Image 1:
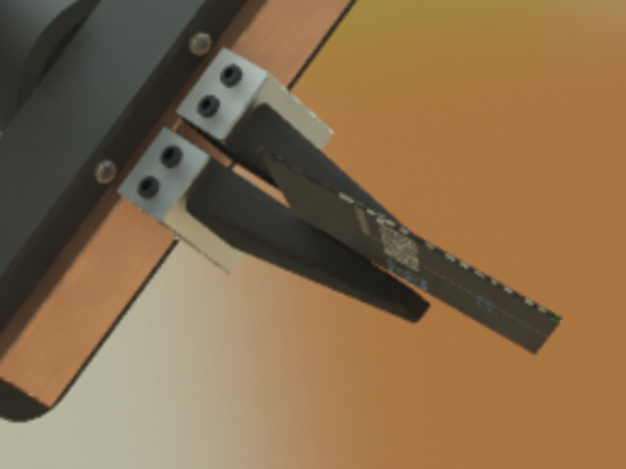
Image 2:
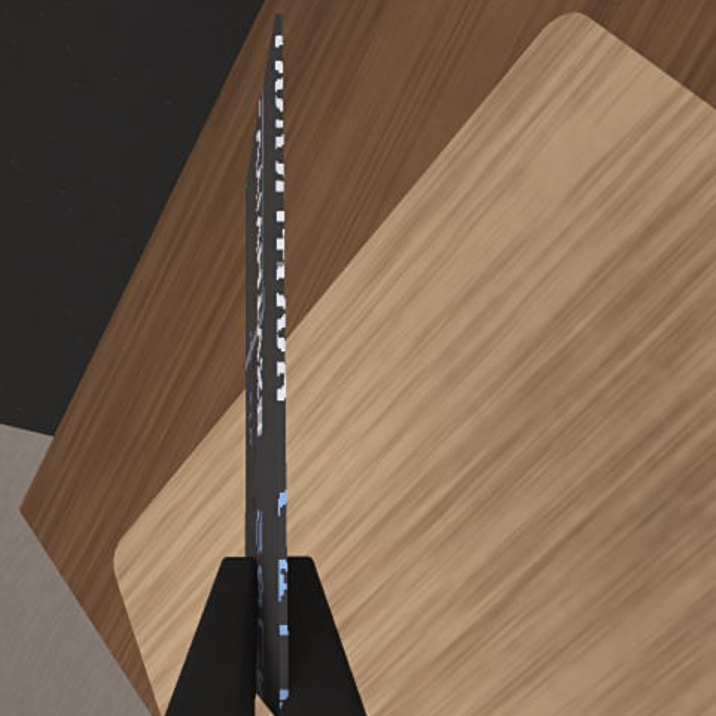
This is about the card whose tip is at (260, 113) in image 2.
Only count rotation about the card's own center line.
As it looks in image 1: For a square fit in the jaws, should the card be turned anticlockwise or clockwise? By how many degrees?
Clockwise, 6°

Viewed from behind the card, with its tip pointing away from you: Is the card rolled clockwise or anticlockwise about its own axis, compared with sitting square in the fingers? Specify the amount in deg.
Clockwise, 6°

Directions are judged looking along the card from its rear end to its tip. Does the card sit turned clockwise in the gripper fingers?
Yes
